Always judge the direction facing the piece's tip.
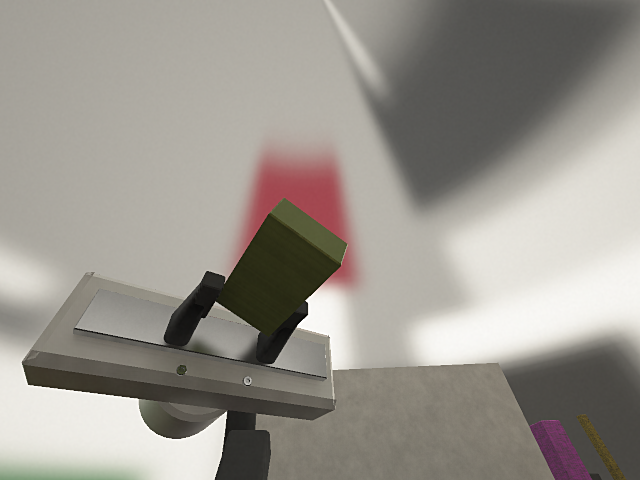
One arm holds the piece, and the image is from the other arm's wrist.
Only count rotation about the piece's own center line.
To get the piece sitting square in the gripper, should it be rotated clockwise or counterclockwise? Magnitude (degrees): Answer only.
21 degrees counterclockwise

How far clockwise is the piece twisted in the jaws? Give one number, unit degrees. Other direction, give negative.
21

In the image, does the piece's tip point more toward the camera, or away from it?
toward
